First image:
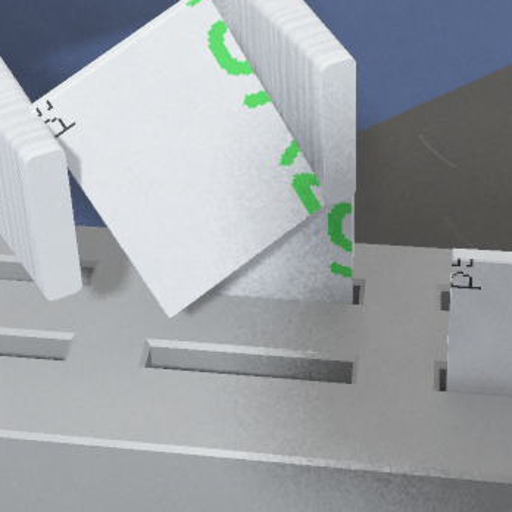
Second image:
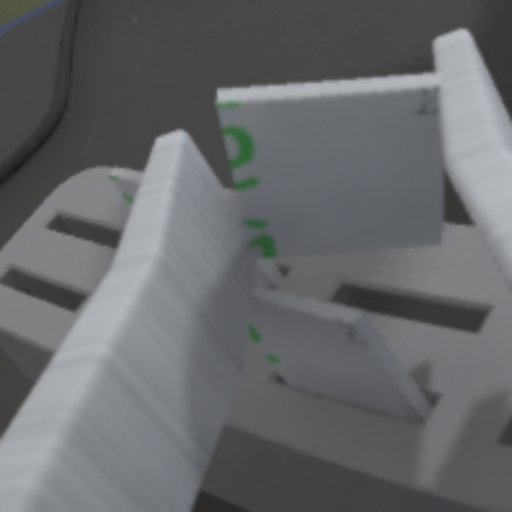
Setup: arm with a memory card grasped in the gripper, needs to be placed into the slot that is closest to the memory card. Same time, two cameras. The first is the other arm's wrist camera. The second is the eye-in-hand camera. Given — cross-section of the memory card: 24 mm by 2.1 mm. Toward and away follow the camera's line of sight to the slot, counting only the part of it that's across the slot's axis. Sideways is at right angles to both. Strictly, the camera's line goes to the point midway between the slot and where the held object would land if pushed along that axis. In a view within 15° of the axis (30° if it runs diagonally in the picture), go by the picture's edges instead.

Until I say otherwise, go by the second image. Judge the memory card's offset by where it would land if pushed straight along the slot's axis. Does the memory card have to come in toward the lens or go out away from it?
out

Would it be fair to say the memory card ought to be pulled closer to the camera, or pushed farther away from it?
pushed

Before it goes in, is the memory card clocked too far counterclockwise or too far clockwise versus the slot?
counterclockwise

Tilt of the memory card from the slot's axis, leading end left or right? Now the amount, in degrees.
left, 14°

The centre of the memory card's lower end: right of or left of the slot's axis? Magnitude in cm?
left, 0.19 cm

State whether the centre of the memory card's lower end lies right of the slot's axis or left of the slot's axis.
left

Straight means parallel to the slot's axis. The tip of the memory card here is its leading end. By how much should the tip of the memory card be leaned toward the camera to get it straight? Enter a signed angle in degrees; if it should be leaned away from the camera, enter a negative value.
22°

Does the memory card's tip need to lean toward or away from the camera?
It needs to lean toward the camera.
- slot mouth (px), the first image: (248, 360)
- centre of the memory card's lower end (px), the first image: (248, 256)
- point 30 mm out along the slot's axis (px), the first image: (239, 165)
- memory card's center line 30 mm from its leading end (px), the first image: (125, 62)
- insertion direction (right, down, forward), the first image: [0.06, 0.86, 0.50]
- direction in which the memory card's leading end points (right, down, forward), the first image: [0.49, 0.79, 0.37]
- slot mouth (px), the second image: (403, 304)
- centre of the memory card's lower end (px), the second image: (347, 246)
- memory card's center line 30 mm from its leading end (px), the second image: (331, 99)
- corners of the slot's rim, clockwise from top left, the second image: (340, 279), (488, 308), (475, 331), (326, 300)
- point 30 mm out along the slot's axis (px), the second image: (304, 152)
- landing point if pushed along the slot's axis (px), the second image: (395, 316)
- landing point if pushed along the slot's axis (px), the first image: (252, 348)

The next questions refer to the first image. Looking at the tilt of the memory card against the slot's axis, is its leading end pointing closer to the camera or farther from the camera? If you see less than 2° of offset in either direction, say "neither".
closer

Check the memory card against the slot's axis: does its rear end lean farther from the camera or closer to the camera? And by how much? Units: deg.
farther, 5°
